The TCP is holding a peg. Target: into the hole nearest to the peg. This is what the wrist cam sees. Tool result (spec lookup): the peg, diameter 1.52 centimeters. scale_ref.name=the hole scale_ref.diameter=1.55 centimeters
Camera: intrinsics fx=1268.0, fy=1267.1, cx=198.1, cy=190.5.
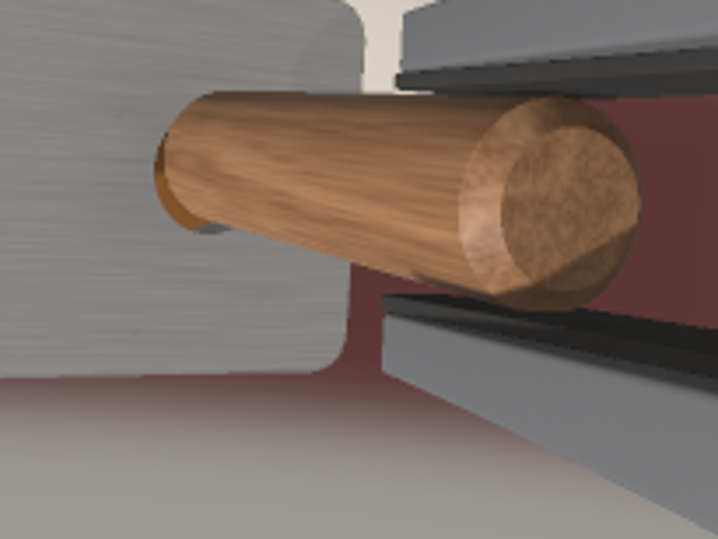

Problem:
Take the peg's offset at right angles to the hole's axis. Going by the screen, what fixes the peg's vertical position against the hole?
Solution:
Bring it lower
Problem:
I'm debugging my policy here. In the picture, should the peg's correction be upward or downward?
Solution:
Downward
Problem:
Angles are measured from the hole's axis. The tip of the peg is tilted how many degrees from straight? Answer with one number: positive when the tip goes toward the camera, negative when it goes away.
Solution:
-7°
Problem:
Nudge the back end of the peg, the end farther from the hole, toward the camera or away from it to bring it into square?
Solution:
Away from it
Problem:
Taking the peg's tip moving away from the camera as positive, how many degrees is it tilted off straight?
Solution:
7°
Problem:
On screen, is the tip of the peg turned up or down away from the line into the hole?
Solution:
up
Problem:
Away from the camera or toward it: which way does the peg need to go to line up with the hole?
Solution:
away
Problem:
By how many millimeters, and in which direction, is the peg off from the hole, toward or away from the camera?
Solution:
3.1 mm toward the camera
